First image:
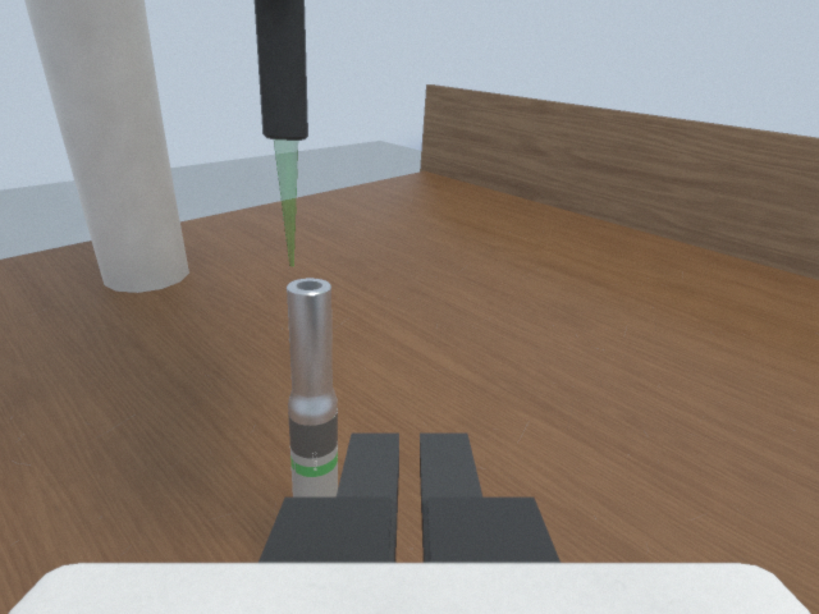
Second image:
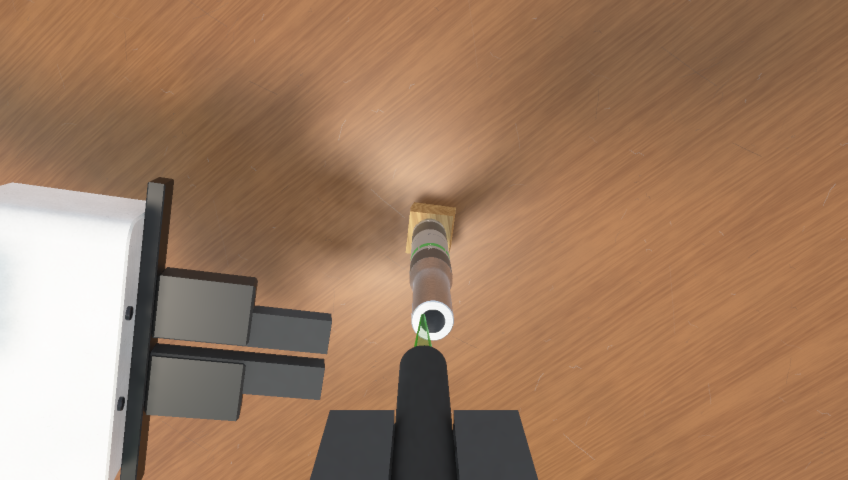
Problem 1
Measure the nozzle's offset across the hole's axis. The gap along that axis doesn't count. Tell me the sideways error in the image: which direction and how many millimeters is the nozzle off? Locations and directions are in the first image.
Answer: Left, 5.3 mm
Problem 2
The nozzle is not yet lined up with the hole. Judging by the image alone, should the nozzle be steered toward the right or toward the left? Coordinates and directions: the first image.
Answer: Toward the right
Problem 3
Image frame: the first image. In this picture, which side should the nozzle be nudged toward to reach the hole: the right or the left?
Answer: It should be nudged toward the right.
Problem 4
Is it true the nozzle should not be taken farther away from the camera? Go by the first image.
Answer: No
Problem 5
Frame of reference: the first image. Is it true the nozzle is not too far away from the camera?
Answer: Yes
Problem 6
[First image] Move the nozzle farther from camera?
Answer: Yes
